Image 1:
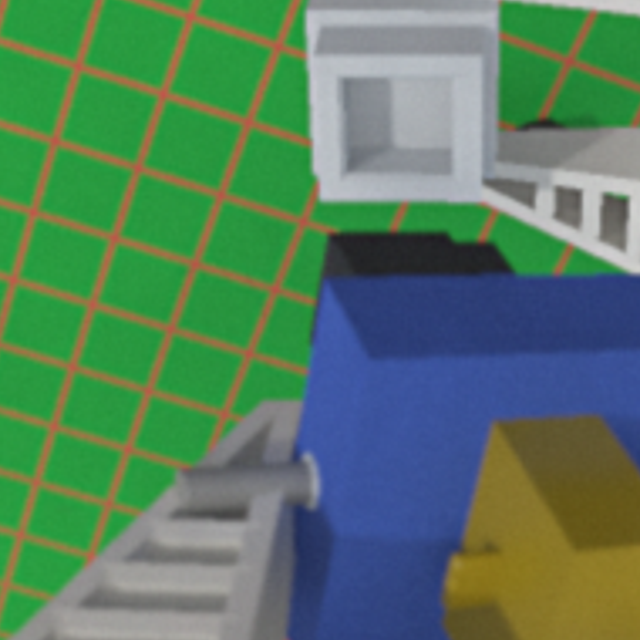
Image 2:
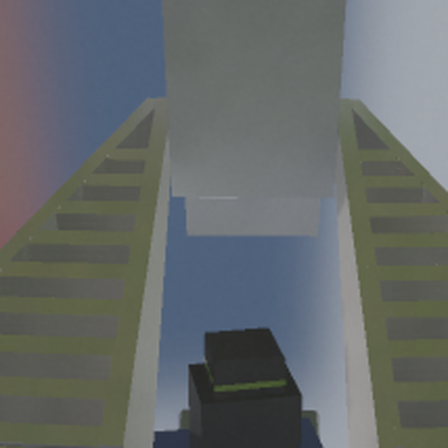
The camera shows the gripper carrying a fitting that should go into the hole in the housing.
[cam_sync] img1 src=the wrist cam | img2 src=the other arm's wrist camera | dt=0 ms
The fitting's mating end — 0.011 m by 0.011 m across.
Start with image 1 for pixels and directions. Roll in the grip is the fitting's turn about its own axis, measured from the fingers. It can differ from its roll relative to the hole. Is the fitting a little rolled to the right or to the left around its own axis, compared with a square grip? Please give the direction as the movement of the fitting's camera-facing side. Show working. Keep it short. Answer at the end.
Across its tip, its midline runs from [319, 284] to [431, 281]
Square in the fingers, that would run from [318, 294] to [432, 271]
So it's rolled about 12° to the right
Answer: right

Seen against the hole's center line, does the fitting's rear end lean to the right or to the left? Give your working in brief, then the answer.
Tip at [375, 283]
30 mm back along its center line: [501, 494]
If it were straight, that would be at [347, 510]
The difference has a component of 151.3 px to the right
At about 13.6 px/mm, that's 151.3 / 13.6 = 11.1 mm
Its rear end leans asin(11.1 / 30) = 22° that way, so its tip points to the left
Answer: right

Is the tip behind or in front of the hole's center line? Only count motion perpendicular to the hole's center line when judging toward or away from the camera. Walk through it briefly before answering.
Image 1: tip at [375, 283], hole at [398, 129]
Image 2: tip at [243, 343], hole at [252, 194]
Let g be the gap along the axis, d the offset away from image 1's camera, and s the offset to the right in image 1
s ≈ -0.3 mm
In image 1 it looks 13.6 mm out along the axis: 0.48 g + 0.88 d = 13.6
In image 2 it looks 23.6 mm out along the axis: 0.77 g - 0.08 d + 0.63 s = 23.6
Solving: g = 30.8 mm, d = -1.3 mm
Answer: in front

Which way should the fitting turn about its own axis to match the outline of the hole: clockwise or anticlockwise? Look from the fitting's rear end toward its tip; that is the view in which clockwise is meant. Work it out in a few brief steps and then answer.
Across its tip, its midline runs from [319, 284] to [431, 281]
Matched to the hole, that would run from [318, 294] to [432, 271]
So it's rolled about 12° clockwise
Answer: anticlockwise
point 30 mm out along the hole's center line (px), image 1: [378, 290]
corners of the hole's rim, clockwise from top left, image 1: [342, 80], [453, 81], [453, 177], [346, 176]
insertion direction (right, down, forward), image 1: [0.02, -0.61, 0.79]
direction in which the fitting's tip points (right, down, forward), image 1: [-0.36, -0.58, 0.73]
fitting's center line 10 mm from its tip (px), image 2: [243, 398]
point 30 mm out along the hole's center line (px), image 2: [251, 341]
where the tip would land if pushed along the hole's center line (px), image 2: [243, 193]
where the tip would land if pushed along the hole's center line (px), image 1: [397, 118]
